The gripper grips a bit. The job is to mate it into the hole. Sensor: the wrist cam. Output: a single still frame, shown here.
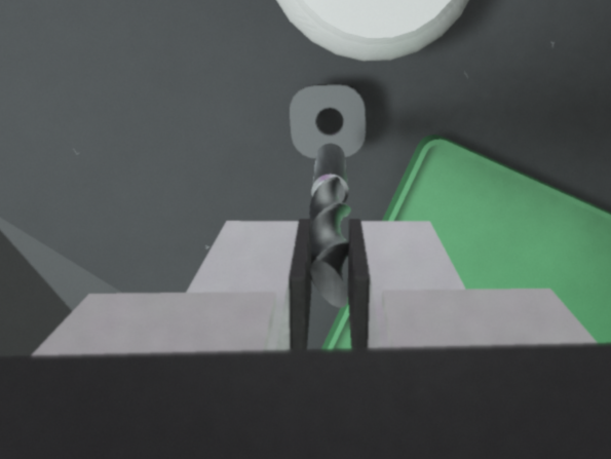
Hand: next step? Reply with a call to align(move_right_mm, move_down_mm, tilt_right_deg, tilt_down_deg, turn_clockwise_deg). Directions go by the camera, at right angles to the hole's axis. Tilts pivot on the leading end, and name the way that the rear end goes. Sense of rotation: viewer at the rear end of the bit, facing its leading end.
align(-0.1, -7.3, 0, 0, 0)
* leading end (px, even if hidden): (330, 156)
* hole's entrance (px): (330, 121)
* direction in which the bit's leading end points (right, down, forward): [-0.10, -0.26, 0.96]

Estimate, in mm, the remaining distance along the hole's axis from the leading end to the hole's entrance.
Unclear when looking along the axis: about 20 to 45 mm. A side view would help.
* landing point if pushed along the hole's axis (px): (330, 138)
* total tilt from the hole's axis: 0°
